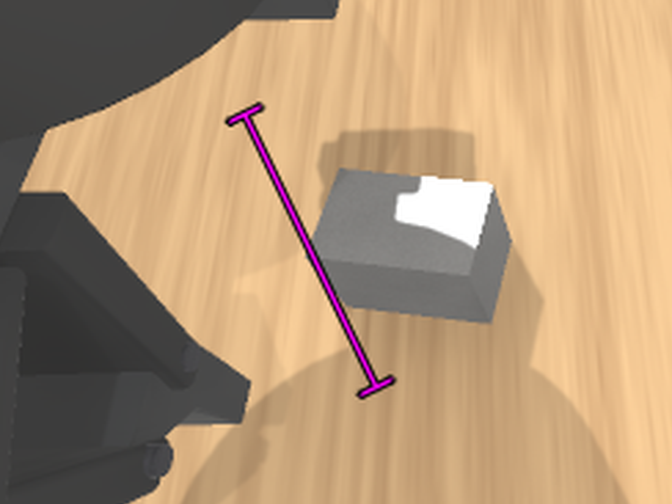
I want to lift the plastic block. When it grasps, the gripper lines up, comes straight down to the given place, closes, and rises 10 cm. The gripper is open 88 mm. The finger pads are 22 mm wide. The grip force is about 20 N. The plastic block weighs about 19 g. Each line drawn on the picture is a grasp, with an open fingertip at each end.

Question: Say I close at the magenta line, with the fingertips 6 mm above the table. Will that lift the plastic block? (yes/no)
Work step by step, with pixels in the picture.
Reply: Open fingertips: (244, 114) and (376, 387)
Way in: clear.
The fingers overlap it by 21 mm from their tips.
They meet a corner or a slope.
That's too steep for friction to hold.
Answer: no
